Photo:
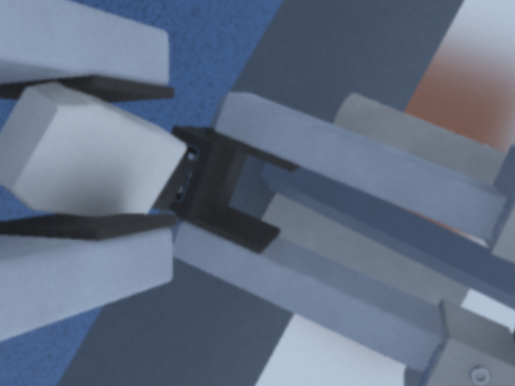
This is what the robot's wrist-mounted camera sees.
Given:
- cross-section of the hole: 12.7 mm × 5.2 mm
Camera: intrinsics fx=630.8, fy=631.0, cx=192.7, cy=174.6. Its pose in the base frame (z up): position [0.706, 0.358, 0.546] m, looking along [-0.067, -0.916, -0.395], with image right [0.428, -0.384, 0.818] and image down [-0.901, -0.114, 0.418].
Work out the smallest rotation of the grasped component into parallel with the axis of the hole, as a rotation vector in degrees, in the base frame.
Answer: [0, 0, 11]

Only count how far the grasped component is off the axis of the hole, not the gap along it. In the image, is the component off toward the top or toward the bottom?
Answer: Bottom

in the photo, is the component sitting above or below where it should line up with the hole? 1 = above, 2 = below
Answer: 2

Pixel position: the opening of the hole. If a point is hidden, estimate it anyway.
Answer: (179, 171)

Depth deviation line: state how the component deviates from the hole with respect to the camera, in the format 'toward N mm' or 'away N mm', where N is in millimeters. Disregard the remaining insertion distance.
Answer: toward 4.4 mm

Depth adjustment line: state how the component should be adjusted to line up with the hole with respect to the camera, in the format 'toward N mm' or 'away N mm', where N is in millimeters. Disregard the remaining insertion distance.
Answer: away 4.4 mm

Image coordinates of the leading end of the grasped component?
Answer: (173, 181)

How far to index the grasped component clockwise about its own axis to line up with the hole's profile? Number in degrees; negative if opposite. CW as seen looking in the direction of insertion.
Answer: -8

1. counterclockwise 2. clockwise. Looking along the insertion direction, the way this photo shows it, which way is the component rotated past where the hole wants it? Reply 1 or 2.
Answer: 2

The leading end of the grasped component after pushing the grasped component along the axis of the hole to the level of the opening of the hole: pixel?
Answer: (197, 179)

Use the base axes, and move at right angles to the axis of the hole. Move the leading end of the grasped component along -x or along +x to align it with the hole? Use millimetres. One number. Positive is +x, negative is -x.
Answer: -0.4

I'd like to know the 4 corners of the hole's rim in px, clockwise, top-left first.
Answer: (179, 141), (198, 150), (180, 201), (162, 192)

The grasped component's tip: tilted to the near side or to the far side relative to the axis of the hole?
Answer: Far side

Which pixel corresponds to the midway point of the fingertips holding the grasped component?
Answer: (122, 157)

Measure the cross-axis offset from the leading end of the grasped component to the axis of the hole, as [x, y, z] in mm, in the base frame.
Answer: [-0.4, -0.1, -4.8]

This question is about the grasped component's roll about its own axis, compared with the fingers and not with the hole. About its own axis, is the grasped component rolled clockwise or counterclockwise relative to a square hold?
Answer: Clockwise

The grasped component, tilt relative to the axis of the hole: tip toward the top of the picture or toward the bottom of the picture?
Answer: Down

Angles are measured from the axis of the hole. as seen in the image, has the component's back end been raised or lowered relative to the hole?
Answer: it's been raised.

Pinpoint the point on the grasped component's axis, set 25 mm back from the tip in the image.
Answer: (114, 165)

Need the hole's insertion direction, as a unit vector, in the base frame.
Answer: [0.18, -0.98, 0.01]

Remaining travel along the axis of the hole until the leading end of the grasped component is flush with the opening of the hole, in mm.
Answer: 11.0 mm

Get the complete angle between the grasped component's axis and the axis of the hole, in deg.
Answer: 11

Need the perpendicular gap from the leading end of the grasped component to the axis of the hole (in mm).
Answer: 4.9
